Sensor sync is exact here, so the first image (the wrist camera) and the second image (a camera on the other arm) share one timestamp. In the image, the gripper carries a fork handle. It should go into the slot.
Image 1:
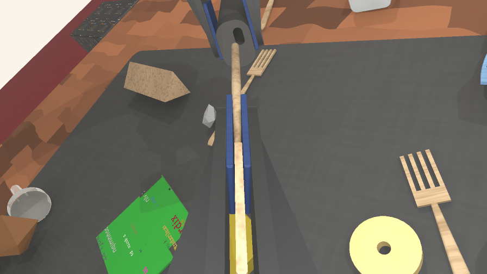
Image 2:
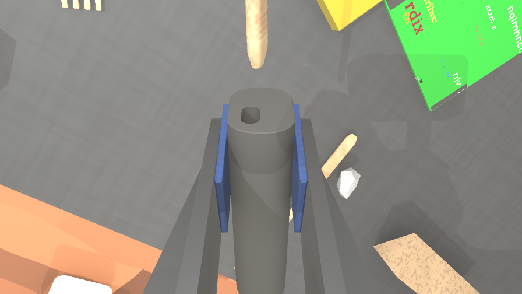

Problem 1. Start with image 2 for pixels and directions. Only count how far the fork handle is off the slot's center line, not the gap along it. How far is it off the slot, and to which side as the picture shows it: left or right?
2.1 mm to the right

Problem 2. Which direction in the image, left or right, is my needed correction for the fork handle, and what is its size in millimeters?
Left, 2.1 mm

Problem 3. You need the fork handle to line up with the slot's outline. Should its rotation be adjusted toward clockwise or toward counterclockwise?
It should be adjusted toward counterclockwise.

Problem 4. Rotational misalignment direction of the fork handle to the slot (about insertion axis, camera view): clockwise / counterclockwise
clockwise

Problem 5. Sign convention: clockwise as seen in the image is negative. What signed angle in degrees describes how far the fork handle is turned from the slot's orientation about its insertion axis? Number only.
-16
